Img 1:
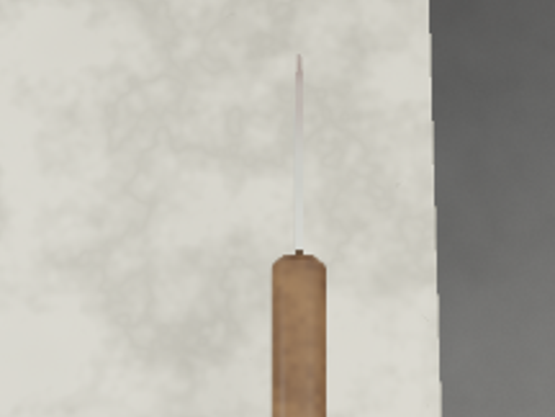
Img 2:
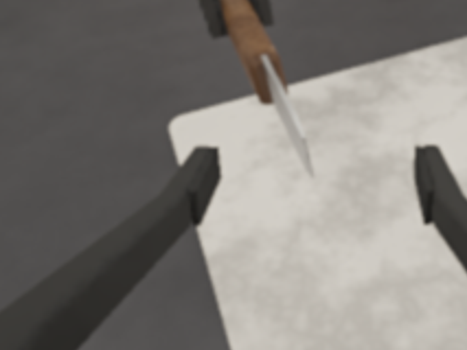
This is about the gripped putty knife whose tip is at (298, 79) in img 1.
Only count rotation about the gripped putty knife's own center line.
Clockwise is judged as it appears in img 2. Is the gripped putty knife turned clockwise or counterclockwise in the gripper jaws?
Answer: Counterclockwise
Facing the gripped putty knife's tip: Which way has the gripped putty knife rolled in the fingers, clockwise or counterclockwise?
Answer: Counterclockwise
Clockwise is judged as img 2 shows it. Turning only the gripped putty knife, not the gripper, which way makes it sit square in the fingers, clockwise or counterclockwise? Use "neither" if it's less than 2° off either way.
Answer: Clockwise
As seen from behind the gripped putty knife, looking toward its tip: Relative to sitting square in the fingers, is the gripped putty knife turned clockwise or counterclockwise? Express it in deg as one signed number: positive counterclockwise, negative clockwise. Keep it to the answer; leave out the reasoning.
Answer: -4.6
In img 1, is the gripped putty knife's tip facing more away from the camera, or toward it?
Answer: Away
